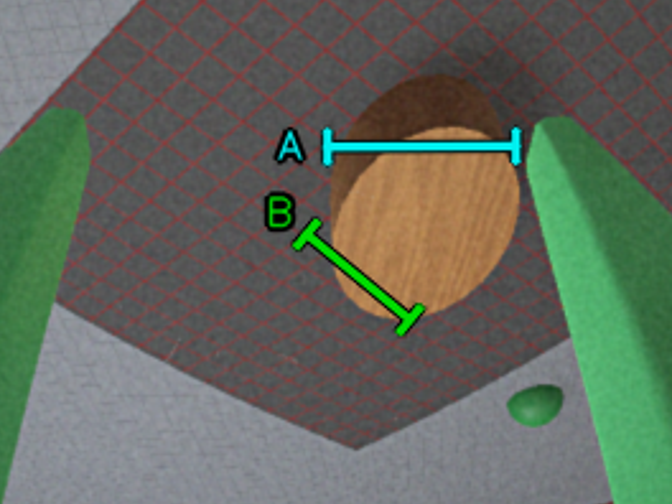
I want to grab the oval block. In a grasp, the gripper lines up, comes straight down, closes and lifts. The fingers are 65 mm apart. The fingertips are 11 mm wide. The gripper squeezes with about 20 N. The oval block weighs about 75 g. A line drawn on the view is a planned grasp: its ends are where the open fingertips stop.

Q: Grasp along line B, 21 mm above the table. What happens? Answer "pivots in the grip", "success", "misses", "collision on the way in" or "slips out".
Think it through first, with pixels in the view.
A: Open fingertips: (306, 234) and (410, 319)
Way in: clear.
The fingers overlap it by 7 mm from their tips.
They meet a corner or a slope.
That's too steep for friction to hold.
Answer: slips out
